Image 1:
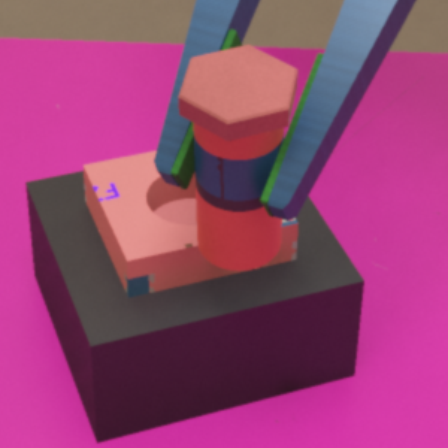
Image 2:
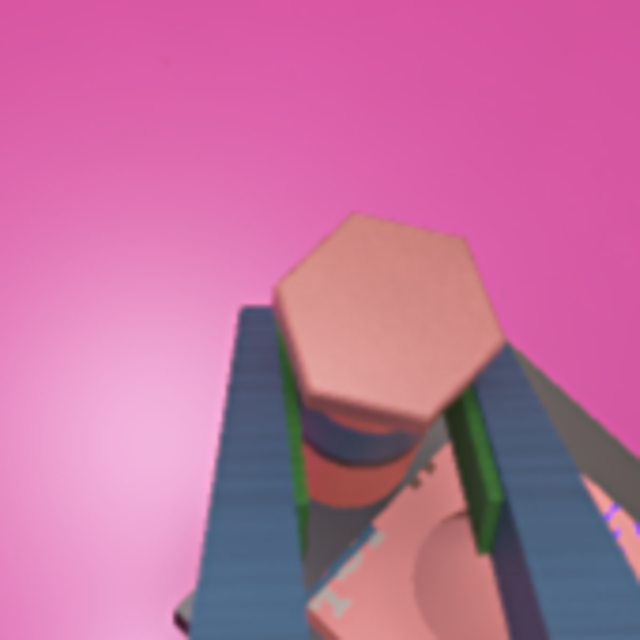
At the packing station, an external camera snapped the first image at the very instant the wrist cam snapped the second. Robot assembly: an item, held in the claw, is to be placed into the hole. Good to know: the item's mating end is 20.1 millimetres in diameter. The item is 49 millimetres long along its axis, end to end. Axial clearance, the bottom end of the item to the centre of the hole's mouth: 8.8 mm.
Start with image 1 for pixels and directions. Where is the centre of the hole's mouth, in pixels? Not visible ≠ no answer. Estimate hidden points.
(191, 196)
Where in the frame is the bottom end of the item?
(239, 239)
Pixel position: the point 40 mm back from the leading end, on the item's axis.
(238, 112)
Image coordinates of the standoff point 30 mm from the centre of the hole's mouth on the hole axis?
(191, 100)
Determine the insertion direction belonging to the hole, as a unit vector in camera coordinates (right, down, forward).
[-0.03, 0.79, 0.61]
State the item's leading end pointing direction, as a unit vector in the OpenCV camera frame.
[-0.01, 0.73, 0.68]
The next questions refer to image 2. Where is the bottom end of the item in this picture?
(344, 442)
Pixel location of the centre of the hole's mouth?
(490, 583)
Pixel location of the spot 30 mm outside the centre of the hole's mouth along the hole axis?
(545, 558)
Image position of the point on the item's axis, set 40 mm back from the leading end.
(380, 340)
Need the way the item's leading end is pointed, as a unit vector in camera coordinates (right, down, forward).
[-0.02, 0.38, 0.92]
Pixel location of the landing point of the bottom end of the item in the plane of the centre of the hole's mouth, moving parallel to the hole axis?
(337, 454)
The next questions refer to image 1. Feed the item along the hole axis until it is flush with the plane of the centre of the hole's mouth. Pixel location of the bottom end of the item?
(238, 267)
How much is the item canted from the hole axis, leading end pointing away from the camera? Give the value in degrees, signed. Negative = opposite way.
6
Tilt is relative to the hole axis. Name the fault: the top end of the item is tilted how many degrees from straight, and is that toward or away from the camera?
6 degrees toward the camera
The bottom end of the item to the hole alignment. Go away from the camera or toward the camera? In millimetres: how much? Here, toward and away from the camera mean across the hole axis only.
away, 27.9 mm
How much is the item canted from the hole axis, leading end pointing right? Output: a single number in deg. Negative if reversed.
1
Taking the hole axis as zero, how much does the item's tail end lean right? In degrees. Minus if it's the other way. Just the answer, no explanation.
-1
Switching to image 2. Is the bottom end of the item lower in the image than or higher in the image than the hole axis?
higher
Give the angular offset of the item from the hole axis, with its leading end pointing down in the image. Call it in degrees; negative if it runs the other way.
6
